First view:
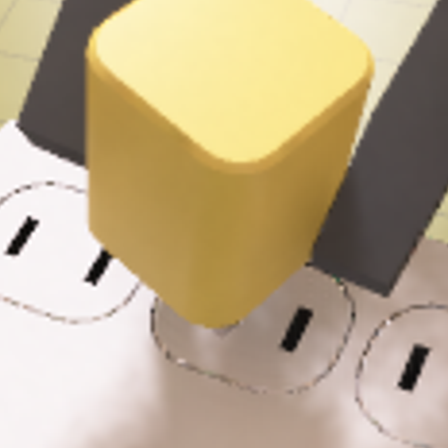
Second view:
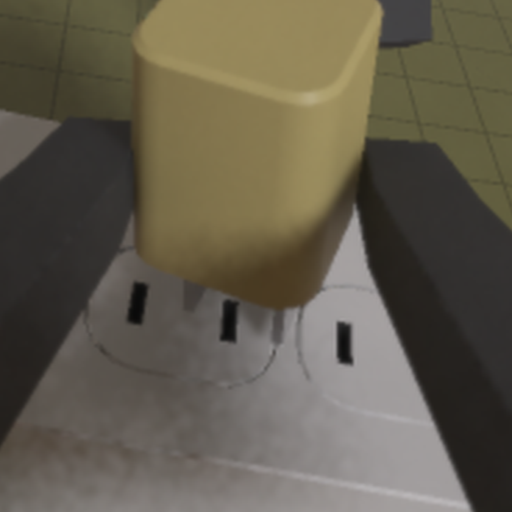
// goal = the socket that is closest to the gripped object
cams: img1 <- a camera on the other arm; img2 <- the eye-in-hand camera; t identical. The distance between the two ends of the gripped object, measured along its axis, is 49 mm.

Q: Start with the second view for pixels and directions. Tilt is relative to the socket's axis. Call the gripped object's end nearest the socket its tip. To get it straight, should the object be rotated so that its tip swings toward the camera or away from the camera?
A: Toward the camera

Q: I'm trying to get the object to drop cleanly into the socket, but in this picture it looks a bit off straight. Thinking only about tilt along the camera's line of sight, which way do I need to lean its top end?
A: Away from the camera

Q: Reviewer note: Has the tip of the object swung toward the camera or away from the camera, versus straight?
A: The tip has swung 2° away from the camera.

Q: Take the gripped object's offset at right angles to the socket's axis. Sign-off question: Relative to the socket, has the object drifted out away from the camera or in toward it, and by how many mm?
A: Out away from the camera, 2 mm

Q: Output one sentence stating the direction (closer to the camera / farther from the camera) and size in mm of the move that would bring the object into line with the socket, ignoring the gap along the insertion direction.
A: Move it 2 mm closer to the camera.

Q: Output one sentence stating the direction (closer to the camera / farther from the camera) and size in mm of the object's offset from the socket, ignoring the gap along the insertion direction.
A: The object is 2 mm farther from the camera.

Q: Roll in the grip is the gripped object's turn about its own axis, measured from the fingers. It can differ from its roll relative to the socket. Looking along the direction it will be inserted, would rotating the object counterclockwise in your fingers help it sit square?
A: Yes

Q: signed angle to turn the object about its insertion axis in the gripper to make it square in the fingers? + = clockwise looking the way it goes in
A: -19°

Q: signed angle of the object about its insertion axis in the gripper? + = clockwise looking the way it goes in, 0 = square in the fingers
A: +19°

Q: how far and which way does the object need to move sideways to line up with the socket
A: 7 mm left

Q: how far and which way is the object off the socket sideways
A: 7 mm right

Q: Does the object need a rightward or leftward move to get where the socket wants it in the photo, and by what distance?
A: Leftward, 7 mm

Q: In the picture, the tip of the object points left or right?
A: right

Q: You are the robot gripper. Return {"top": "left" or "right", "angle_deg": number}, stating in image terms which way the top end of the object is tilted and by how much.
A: {"top": "left", "angle_deg": 10}

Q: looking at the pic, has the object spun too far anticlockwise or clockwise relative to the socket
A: clockwise
